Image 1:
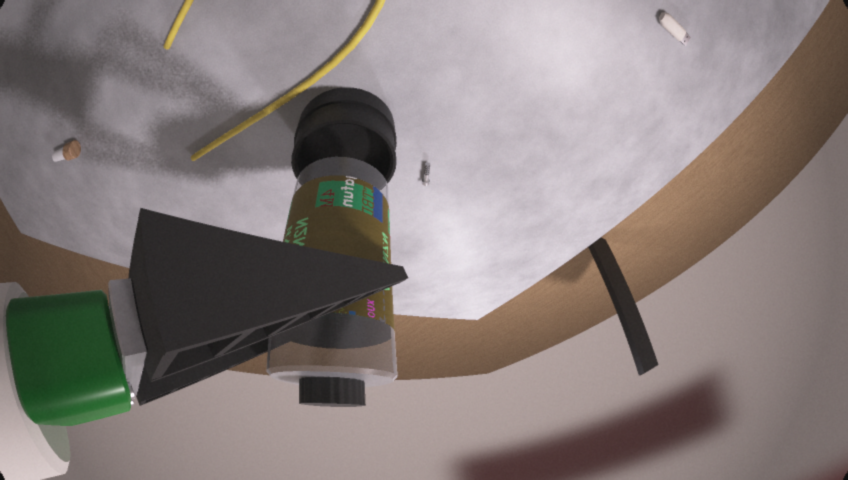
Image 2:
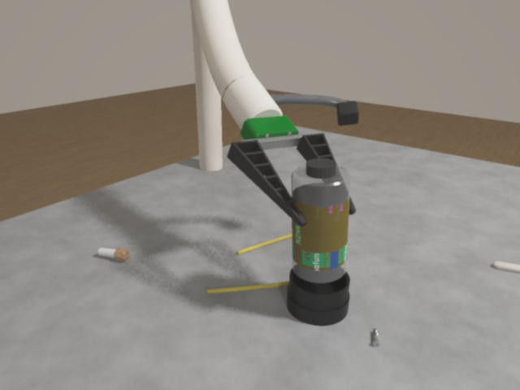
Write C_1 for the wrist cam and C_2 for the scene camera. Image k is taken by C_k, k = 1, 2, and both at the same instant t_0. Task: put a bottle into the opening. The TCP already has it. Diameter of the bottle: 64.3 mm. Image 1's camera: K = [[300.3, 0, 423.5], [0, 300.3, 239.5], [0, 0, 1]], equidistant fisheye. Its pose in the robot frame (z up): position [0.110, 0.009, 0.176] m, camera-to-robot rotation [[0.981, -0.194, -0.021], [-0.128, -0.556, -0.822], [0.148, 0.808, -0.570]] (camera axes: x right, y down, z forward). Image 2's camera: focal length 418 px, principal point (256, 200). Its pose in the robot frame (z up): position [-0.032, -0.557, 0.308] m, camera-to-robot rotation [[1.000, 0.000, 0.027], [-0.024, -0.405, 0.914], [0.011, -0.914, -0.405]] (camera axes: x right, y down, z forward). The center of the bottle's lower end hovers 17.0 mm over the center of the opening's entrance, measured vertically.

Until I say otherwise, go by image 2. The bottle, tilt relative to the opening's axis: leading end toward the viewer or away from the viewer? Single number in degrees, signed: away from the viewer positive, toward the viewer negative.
1

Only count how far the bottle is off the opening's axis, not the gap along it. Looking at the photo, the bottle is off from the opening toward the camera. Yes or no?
Yes

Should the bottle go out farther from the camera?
Yes

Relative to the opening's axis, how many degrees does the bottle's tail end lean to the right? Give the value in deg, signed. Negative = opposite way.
-3

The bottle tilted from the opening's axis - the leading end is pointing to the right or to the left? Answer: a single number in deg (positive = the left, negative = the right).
-3

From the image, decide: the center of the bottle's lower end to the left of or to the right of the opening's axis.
left

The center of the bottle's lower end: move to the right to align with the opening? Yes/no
yes
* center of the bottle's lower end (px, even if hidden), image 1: (342, 190)
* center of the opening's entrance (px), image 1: (343, 165)
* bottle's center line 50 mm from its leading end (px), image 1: (336, 253)
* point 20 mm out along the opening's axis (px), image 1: (342, 184)
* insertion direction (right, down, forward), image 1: [-0.15, -0.81, 0.57]
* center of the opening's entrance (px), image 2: (319, 276)
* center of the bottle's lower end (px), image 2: (318, 268)
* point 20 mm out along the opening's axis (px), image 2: (320, 262)
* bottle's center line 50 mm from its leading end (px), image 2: (319, 232)
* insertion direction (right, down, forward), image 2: [-0.01, 0.91, 0.41]
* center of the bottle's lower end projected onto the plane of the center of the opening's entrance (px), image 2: (317, 279)
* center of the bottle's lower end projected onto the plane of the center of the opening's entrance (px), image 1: (342, 174)
